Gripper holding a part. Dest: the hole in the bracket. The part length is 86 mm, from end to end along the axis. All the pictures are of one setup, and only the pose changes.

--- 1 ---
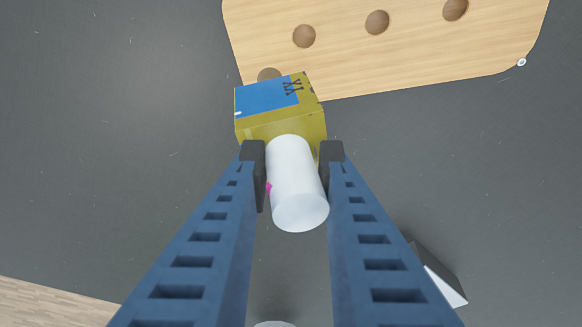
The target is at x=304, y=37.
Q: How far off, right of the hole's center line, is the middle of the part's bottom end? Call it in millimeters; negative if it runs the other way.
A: -15.9
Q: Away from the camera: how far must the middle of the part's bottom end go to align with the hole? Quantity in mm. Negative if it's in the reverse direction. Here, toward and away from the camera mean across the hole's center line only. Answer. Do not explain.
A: -12.2

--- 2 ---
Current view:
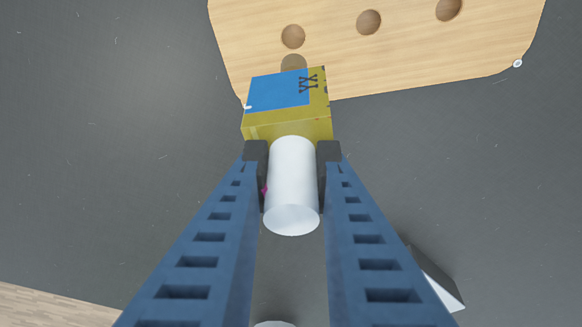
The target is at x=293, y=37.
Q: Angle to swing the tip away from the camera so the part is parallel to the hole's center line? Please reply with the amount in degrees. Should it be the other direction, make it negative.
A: 6.6
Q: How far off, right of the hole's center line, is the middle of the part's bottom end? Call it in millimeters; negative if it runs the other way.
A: 0.8
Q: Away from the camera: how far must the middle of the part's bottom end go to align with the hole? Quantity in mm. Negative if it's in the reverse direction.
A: -5.3
